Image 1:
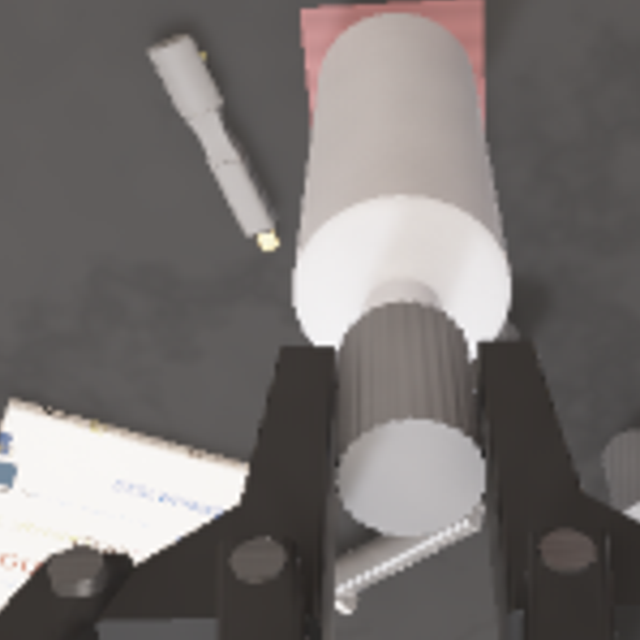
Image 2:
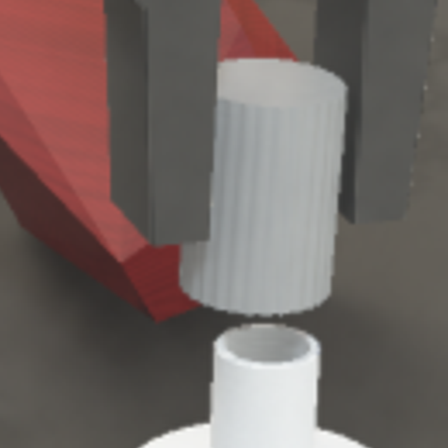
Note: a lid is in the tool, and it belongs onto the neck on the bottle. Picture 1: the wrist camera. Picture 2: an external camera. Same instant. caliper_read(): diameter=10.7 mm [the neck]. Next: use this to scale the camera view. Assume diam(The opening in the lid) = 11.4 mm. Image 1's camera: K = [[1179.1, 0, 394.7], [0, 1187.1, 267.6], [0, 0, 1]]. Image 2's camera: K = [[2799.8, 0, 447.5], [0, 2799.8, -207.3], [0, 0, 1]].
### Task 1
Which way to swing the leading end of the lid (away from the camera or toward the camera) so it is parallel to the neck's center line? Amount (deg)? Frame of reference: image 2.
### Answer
Away, 1 degree

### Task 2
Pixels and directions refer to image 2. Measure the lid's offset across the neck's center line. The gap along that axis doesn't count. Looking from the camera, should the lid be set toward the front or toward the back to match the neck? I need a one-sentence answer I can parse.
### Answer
It should be set toward the front.

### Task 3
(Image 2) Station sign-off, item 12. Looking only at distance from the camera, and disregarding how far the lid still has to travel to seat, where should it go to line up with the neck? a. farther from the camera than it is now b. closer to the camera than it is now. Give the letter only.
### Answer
b

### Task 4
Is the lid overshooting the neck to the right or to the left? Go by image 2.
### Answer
left
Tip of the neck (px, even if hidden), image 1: (404, 361)
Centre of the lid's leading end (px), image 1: (403, 356)
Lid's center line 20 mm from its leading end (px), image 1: (411, 467)
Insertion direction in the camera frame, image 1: [-0.01, -0.51, 0.86]
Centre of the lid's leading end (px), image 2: (254, 284)
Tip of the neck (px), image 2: (267, 345)
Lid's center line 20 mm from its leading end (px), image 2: (269, 100)
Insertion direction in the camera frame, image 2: [-0.07, 0.97, 0.22]
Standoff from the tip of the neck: 4.9 mm
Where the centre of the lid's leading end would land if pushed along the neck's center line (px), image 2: (252, 328)
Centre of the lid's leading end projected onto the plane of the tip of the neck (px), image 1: (403, 333)

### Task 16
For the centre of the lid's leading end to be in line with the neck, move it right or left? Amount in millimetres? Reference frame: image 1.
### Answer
0.0 mm
